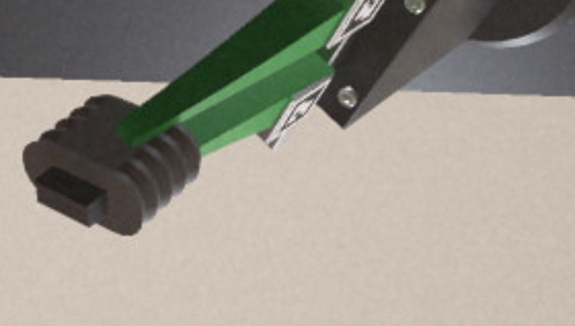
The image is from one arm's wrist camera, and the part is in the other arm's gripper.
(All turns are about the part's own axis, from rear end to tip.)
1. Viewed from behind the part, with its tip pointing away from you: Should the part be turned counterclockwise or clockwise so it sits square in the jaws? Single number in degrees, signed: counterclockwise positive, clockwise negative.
22.9

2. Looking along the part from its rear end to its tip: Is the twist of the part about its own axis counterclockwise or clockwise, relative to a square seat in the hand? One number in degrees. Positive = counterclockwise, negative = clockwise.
-22.9

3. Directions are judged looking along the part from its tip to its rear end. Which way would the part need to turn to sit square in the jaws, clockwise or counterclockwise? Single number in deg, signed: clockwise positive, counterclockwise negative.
22.9
